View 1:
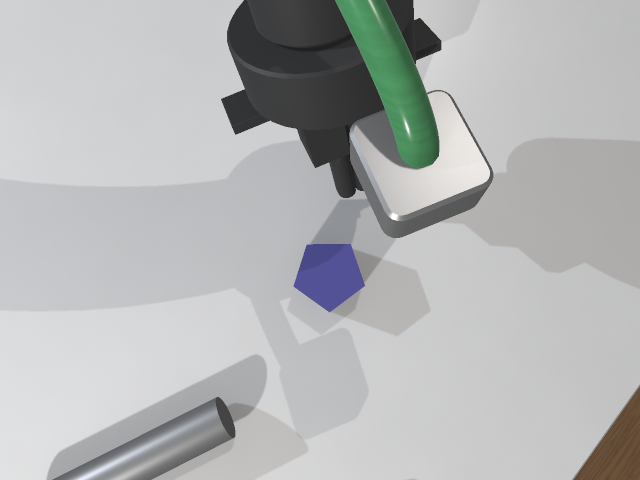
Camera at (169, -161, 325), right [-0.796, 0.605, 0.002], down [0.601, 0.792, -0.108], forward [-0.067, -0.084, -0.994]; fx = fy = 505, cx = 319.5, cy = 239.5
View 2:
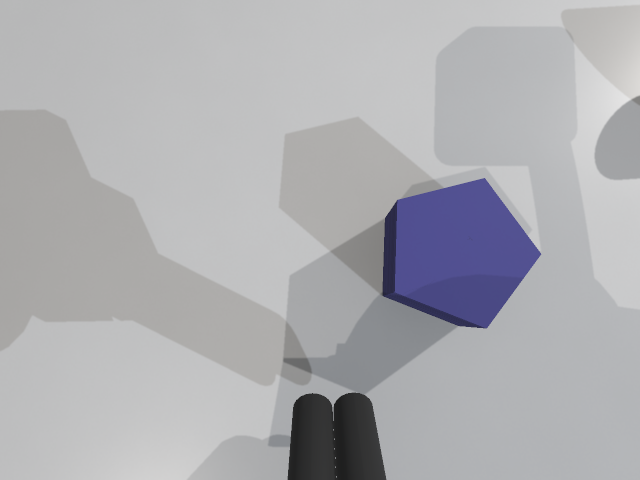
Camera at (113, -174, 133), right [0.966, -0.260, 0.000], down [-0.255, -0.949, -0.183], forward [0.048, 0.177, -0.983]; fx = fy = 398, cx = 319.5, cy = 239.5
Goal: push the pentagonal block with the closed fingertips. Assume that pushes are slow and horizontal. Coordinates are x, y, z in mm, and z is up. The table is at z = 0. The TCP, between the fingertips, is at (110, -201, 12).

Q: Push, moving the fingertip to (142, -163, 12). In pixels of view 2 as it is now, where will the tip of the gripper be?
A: (401, 256)

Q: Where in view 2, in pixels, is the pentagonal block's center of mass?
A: (448, 254)

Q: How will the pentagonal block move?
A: It slides, and turns clockwise by about 25° (seen from above).
